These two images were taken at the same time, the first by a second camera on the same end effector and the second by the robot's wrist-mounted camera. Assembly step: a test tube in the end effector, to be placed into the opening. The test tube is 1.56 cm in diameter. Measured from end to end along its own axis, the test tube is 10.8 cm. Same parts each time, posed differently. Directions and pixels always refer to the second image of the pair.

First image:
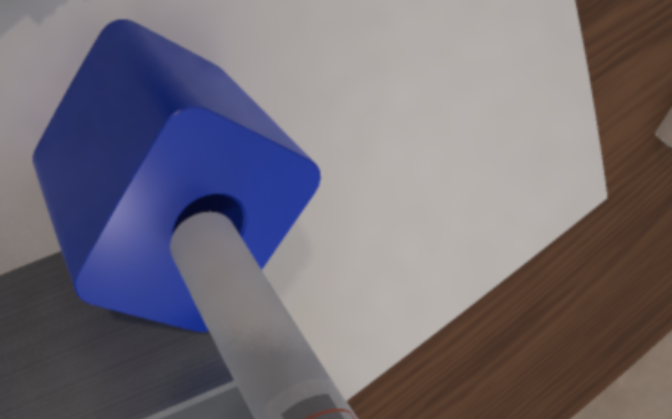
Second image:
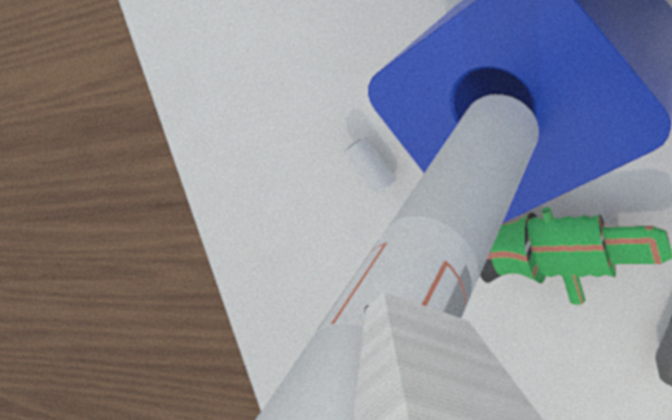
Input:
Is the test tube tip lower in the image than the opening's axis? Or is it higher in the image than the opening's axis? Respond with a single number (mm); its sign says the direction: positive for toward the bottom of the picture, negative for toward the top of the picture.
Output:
2.0
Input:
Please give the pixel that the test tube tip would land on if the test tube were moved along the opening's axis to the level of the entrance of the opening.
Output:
(507, 118)
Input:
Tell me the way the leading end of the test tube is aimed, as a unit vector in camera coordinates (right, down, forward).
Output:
[0.50, -0.31, 0.81]

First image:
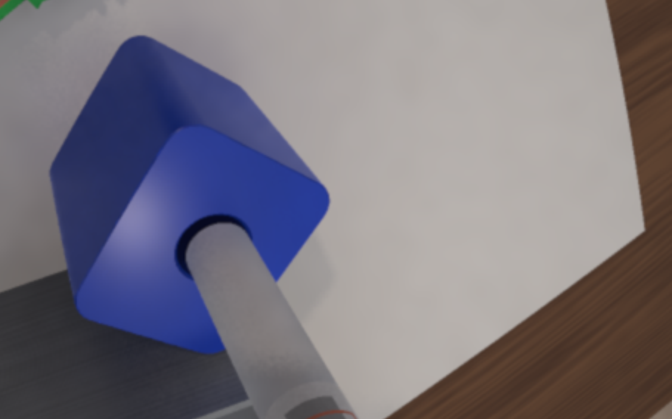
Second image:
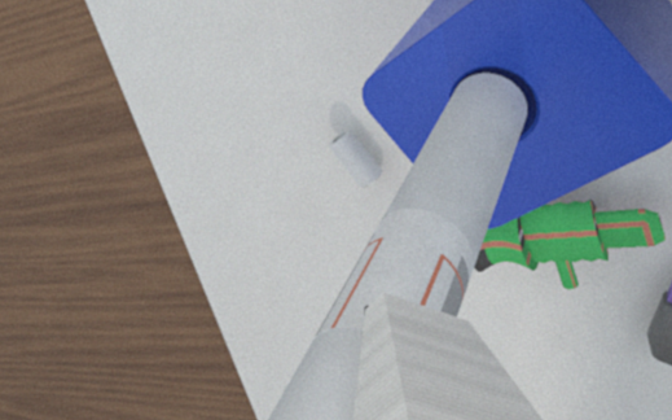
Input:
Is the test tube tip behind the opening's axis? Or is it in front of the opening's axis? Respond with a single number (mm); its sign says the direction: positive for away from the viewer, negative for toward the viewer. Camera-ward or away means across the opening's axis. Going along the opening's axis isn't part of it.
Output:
-0.2
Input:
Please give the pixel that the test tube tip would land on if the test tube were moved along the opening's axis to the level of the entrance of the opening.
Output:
(489, 104)
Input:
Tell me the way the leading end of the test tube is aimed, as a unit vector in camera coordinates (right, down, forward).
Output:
[0.46, -0.37, 0.81]
